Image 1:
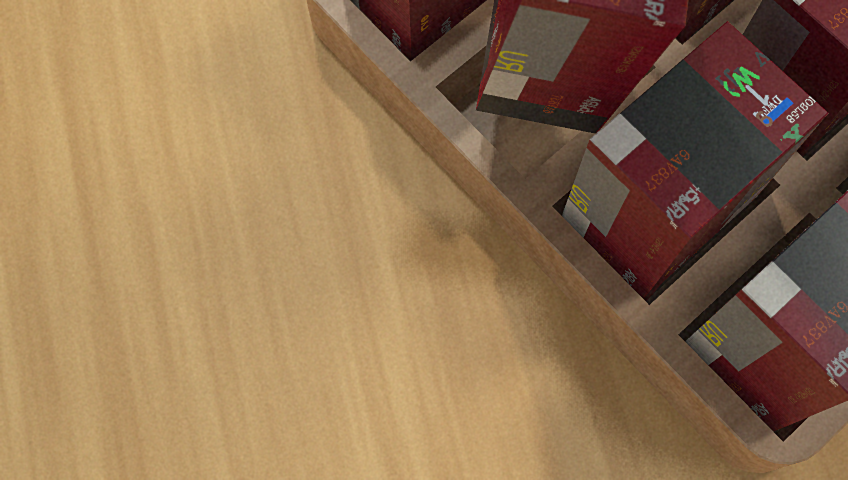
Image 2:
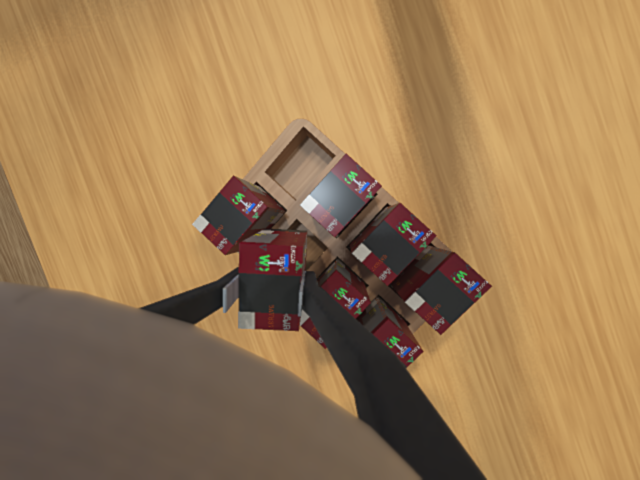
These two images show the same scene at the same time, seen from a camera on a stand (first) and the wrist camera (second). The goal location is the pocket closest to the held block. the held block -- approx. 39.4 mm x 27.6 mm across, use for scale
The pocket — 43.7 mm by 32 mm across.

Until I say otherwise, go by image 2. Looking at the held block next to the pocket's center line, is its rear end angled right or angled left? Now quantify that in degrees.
6 deg right
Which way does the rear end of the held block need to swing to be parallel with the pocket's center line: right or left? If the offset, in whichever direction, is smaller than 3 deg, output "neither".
Left
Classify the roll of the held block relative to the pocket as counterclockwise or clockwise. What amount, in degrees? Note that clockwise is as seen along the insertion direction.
39 deg counterclockwise
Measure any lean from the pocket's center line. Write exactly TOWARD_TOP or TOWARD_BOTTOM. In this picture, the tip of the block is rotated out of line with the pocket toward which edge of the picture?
TOWARD_TOP
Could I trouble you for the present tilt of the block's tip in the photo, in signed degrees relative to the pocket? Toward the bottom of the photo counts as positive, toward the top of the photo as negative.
-5°
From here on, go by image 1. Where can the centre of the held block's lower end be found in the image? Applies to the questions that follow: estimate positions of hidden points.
[548, 41]
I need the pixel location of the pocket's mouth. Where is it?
[545, 77]
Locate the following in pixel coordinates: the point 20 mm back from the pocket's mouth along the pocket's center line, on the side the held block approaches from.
[554, 37]
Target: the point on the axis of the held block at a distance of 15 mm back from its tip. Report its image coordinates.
[563, 13]
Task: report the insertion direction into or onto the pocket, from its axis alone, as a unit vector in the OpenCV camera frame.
[0.01, 0.30, 0.95]
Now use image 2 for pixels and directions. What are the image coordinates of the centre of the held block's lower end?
[285, 258]
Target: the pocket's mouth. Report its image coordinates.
[292, 254]
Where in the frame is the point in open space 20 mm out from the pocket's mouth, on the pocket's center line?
[287, 258]
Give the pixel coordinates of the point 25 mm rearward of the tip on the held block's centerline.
[280, 267]
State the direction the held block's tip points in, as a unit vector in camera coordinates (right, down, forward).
[-0.02, -0.15, 0.99]
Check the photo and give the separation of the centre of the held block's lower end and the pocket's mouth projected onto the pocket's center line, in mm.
18.6
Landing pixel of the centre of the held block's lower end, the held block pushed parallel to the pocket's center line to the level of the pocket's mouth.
[291, 254]
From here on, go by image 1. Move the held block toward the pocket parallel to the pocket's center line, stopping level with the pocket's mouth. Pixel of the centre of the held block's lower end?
[540, 77]
